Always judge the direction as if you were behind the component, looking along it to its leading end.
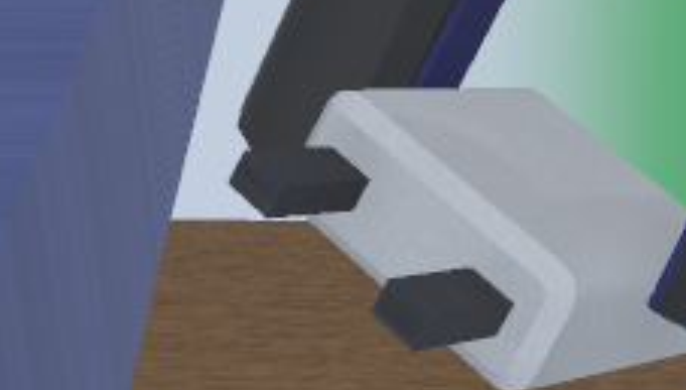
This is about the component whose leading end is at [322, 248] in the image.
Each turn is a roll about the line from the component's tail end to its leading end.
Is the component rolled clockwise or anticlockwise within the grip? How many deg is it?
Anticlockwise, 13°
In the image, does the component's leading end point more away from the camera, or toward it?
Toward
